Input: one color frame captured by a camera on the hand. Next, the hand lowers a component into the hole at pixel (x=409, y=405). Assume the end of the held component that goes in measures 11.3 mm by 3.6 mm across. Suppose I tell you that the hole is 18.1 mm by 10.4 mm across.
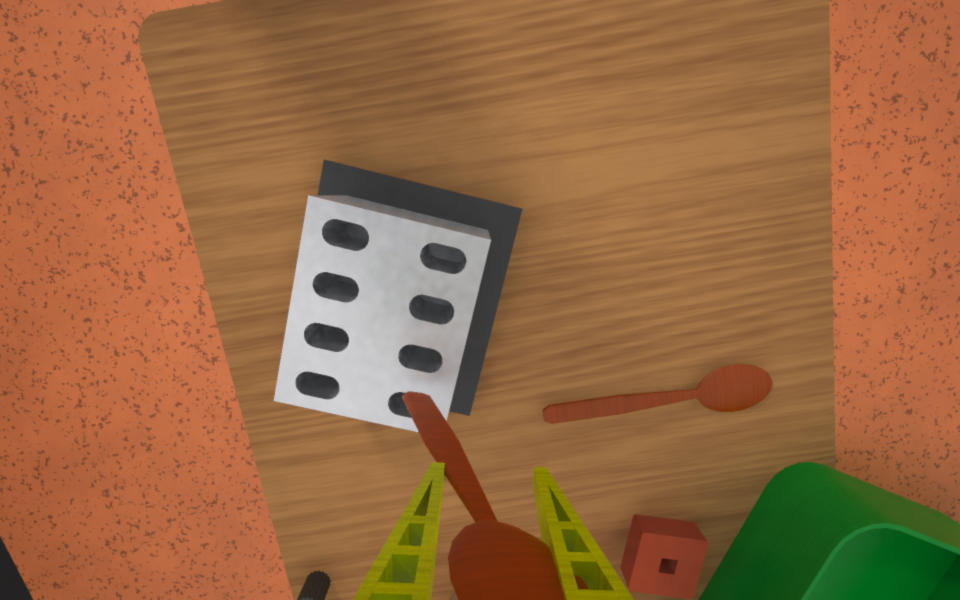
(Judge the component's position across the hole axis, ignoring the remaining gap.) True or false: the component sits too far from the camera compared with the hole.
False

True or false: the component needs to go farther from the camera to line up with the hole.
True

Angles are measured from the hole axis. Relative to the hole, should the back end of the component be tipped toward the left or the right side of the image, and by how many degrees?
Toward the left side, 16 degrees

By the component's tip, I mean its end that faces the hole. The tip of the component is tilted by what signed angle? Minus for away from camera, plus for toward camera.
-8°

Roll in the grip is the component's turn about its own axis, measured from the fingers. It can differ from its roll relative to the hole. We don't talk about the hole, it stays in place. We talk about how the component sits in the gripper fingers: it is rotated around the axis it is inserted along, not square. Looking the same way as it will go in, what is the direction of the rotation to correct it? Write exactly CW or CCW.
CCW

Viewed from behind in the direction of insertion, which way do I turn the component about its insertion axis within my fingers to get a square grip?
Anticlockwise

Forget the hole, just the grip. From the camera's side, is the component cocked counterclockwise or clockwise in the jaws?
clockwise
